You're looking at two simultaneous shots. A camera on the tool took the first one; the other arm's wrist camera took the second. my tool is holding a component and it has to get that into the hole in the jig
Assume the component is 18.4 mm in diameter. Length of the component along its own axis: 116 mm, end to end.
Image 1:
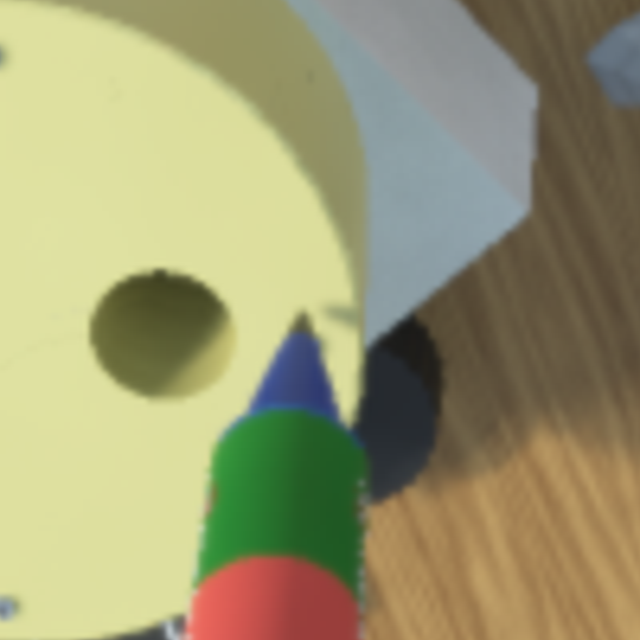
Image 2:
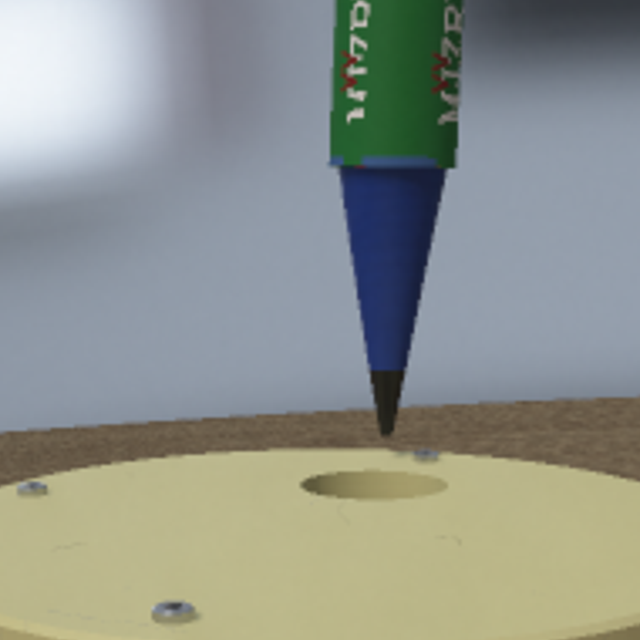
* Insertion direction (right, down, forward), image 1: [0.02, -0.59, 0.80]
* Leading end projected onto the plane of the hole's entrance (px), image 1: (304, 305)
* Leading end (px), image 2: (386, 434)
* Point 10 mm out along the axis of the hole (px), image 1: (155, 371)
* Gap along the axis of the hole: 3 mm

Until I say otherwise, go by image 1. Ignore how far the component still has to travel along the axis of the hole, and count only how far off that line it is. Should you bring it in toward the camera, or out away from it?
Out away from it

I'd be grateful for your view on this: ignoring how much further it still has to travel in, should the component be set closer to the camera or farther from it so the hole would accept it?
farther
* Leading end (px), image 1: (303, 316)
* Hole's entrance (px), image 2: (374, 484)
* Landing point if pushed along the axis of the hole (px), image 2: (386, 458)
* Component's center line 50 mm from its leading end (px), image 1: (284, 522)
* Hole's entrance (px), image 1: (162, 336)

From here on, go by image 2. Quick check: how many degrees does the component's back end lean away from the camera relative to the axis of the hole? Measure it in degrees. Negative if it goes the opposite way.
0

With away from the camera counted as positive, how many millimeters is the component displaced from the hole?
20 mm

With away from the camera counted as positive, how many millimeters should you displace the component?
-20 mm
